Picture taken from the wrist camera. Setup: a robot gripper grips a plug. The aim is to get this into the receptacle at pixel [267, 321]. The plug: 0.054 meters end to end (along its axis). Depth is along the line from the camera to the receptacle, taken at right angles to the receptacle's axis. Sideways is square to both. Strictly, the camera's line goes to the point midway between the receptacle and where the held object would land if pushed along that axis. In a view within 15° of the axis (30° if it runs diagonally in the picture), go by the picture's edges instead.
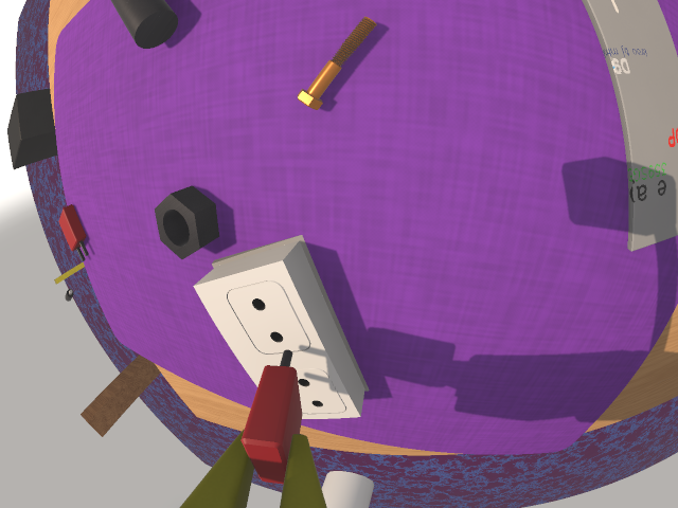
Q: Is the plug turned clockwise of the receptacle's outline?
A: Yes.
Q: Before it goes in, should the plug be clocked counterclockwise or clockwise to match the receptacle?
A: counterclockwise
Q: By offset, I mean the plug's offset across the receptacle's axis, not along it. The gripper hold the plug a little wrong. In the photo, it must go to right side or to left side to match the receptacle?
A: Left side
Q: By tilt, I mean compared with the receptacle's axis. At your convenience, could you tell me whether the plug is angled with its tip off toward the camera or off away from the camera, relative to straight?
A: Away
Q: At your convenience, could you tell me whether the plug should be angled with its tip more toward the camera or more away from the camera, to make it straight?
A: Toward
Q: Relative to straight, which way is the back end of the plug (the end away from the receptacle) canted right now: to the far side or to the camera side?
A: Camera side
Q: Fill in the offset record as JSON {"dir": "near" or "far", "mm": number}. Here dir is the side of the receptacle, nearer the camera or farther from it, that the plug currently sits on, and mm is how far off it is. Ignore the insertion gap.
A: {"dir": "far", "mm": 14.8}
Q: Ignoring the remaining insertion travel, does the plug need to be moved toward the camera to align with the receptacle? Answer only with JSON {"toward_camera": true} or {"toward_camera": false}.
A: {"toward_camera": true}
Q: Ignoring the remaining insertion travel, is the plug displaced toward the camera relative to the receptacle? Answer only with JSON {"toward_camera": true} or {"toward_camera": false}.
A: {"toward_camera": false}
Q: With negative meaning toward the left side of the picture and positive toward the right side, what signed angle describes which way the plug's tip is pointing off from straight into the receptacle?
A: -6.8°
